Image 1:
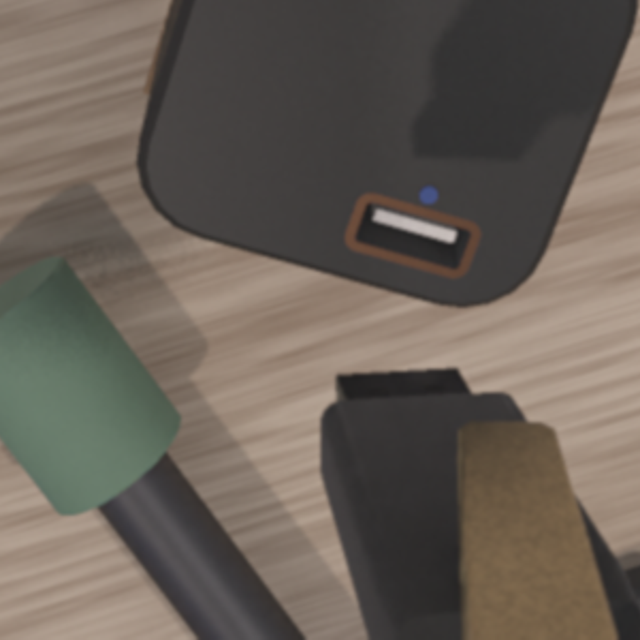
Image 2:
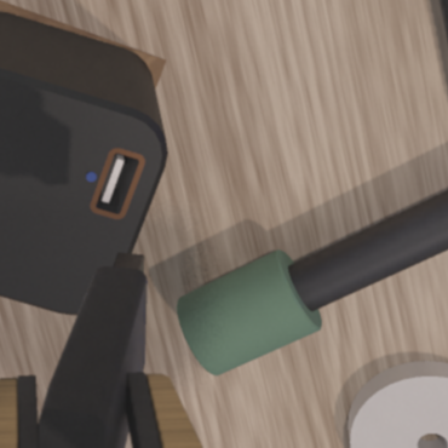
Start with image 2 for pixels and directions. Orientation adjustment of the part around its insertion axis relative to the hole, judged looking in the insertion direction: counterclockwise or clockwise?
clockwise

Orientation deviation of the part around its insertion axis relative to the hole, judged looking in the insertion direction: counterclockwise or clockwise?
counterclockwise

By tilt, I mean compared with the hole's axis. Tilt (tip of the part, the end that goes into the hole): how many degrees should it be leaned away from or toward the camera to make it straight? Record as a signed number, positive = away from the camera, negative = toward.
-7°

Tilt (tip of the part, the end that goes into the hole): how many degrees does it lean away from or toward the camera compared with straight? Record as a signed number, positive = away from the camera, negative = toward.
7°

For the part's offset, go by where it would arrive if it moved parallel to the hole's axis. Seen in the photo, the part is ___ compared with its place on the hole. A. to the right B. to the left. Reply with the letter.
A

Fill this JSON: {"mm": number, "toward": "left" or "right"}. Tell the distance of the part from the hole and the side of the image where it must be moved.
{"mm": 0.7, "toward": "left"}

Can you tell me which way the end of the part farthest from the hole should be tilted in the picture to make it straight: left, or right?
Right

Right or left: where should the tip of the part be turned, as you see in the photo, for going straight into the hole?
left

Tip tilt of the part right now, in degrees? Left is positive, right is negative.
-10°

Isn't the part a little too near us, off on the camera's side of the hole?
No

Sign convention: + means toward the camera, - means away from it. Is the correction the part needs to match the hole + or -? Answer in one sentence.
The correction is +.
